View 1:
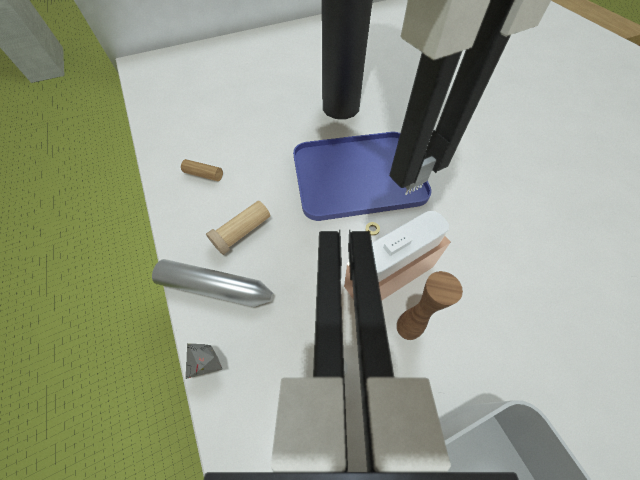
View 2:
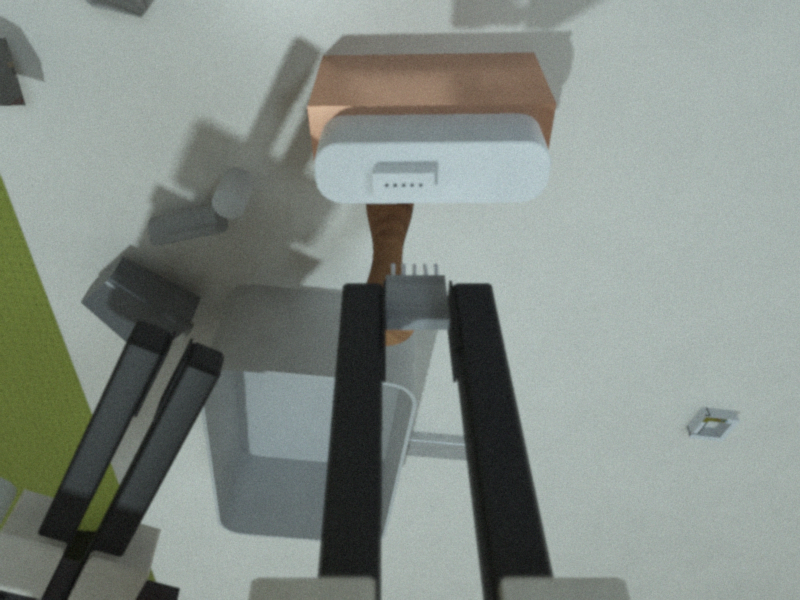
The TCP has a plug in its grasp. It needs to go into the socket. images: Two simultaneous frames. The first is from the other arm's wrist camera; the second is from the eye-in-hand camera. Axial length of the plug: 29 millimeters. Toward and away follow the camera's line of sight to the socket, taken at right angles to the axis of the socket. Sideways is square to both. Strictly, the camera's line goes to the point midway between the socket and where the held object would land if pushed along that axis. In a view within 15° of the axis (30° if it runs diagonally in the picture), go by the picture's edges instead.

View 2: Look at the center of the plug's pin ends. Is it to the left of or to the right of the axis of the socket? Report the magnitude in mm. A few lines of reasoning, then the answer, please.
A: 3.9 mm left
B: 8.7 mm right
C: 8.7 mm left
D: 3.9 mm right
Tip at (414, 264), socket at (403, 185)
Gap along the axis ≈ 61.6 mm
Pushed straight in, it lands at (413, 169)
Its miss has a component of 9.5 px to the right
Scale that way ≈ 2.45 px/mm
Offset = 9.5 / 2.45 = 3.9 mm
Final answer: D
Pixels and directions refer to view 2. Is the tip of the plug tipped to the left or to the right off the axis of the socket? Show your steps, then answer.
Tip at (414, 264)
20 mm back along its center line: (416, 305)
If it were straight, that would be at (414, 306)
The difference has a component of 1.9 px to the right
At about 3.32 px/mm, that's 1.9 / 3.32 = 0.6 mm
Its rear end leans asin(0.6 / 20) = 2° that way, so its tip points to the left
Final answer: left
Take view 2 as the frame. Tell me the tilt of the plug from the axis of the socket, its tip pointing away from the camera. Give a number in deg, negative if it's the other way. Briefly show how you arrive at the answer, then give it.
If it were straight, the plug would be seen about 39° from end-on
It's seen about 38° from end-on
Its rear end leans 39 - 38 = 1° nearer to the camera, so its tip points further from the camera
Final answer: 1
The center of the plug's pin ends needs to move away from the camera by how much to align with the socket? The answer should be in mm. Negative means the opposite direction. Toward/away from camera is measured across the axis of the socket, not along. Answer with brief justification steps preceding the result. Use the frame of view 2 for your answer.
View 2: tip at (414, 264), socket at (403, 185)
View 1: tip at (413, 190), socket at (398, 241)
Let g be the gap along the axis, d the offset away from view 2's camera, and s the offset to the right in view 2
s ≈ 3.9 mm
In view 2 it looks 25.5 mm out along the axis: 0.52 g + 0.86 d - 0.01 s = 25.5
In view 1 it looks 39.7 mm out along the axis: 0.55 g - 0.45 d + 0.71 s = 39.7
Solving: g = 61.2 mm, d = -7.3 mm
Final answer: 7.3
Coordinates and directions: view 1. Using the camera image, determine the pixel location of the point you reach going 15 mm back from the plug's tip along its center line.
(418, 176)
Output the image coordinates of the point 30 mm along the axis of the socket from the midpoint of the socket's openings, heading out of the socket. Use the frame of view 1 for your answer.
(405, 223)
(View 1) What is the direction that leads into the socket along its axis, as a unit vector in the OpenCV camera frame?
[-0.01, 0.52, 0.85]
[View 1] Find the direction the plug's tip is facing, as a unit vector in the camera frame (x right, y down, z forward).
[-0.02, 0.55, 0.84]
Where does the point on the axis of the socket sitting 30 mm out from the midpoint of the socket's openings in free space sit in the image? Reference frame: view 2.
(403, 227)
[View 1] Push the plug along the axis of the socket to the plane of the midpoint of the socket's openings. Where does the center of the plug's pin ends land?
(396, 233)
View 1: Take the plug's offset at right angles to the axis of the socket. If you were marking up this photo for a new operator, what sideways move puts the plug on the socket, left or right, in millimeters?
Right, 3.9 mm
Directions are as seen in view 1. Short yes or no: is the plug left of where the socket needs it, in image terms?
Yes
